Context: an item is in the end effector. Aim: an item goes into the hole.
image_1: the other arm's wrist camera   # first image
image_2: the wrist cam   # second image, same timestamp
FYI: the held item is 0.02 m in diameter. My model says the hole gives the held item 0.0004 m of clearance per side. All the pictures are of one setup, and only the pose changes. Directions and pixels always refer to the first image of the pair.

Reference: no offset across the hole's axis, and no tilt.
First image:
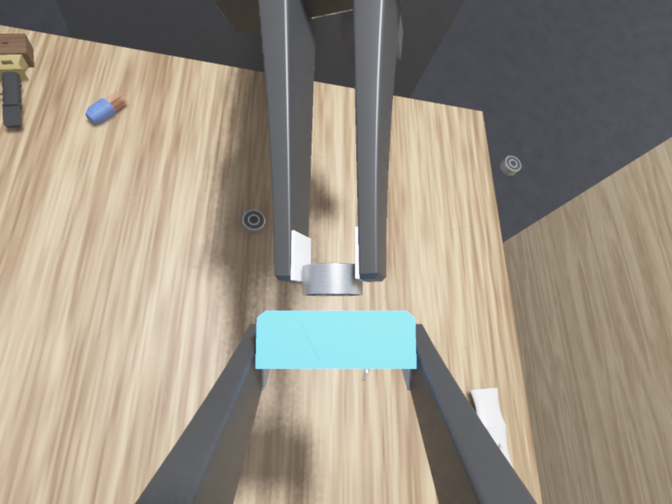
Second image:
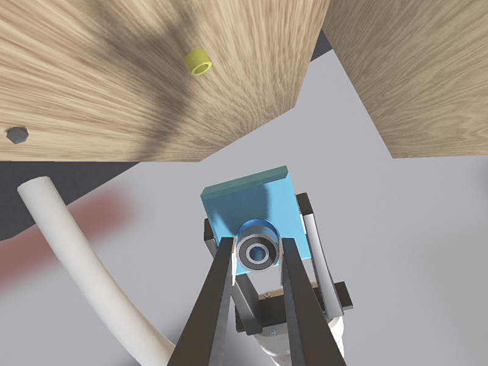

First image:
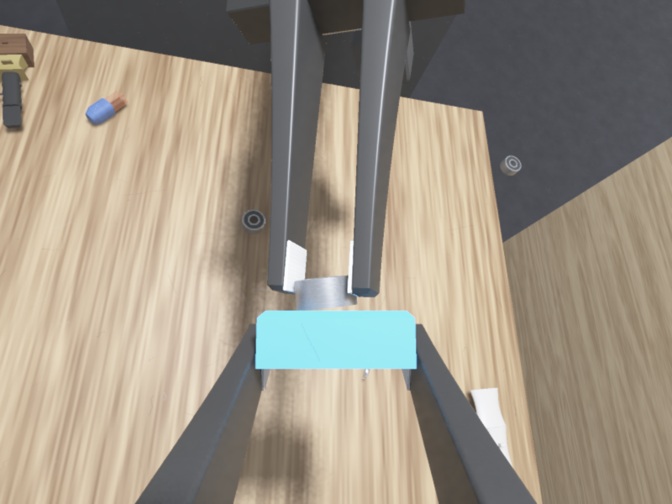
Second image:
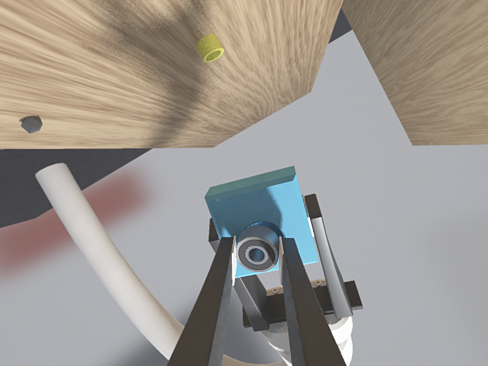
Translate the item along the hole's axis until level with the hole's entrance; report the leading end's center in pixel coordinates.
(327, 311)

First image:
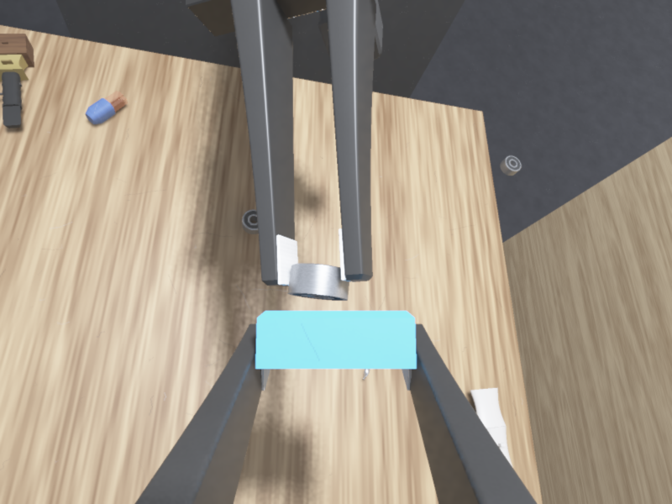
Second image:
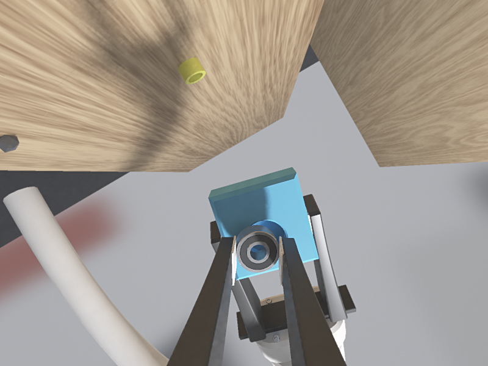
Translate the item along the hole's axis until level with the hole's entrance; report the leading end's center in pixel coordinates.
(317, 311)
